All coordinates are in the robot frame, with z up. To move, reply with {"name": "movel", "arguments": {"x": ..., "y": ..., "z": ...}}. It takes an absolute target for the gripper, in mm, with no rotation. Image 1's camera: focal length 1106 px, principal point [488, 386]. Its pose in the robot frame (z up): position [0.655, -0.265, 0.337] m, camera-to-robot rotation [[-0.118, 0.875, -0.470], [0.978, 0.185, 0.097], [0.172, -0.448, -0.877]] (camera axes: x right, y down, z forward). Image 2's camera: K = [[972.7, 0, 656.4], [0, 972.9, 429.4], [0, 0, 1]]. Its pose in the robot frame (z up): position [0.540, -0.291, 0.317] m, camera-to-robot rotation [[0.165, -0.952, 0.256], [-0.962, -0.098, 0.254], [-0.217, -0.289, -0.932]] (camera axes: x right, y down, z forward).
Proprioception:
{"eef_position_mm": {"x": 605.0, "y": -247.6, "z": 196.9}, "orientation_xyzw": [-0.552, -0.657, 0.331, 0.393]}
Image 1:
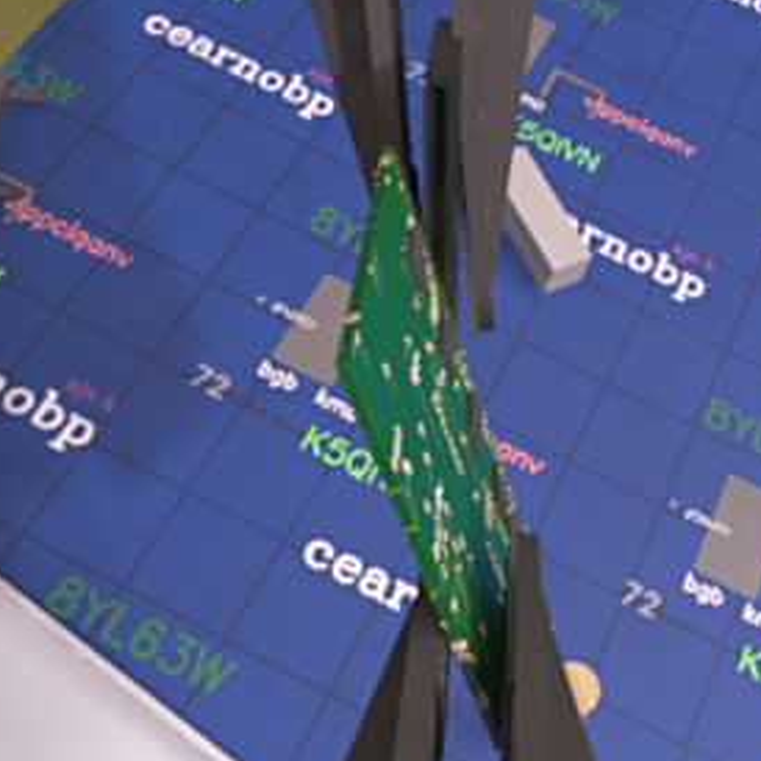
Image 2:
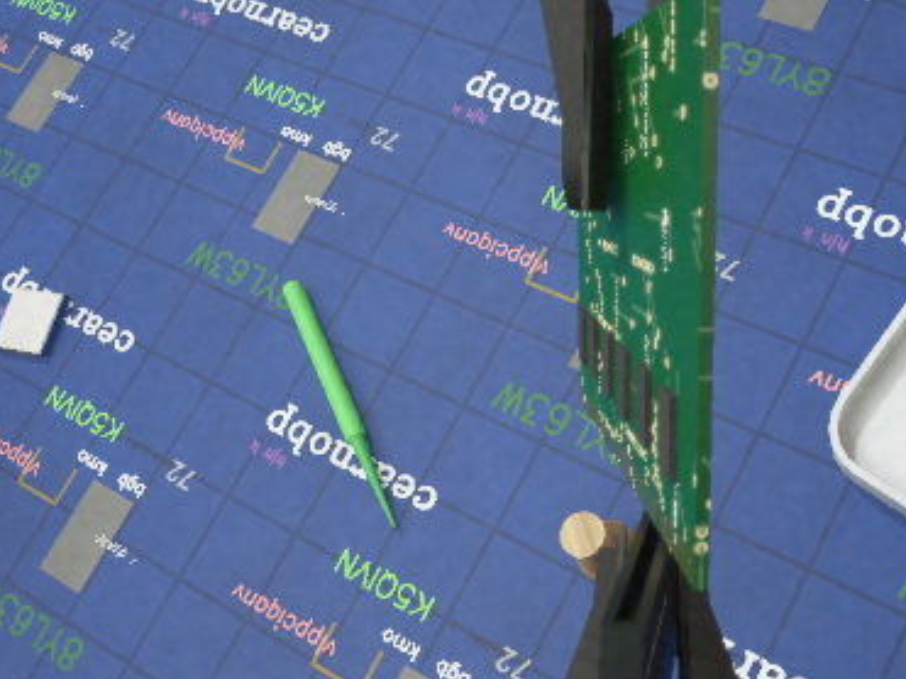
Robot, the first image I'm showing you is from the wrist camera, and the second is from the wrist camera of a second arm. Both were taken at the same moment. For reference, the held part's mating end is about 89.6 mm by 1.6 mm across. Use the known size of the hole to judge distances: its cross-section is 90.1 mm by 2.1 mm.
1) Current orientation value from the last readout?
[-0.552, -0.657, 0.331, 0.393]

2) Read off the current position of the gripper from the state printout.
{"x": 605.0, "y": -247.6, "z": 196.9}

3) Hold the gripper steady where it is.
{"name": "movel", "arguments": {"x": 605.0, "y": -247.6, "z": 196.9}}
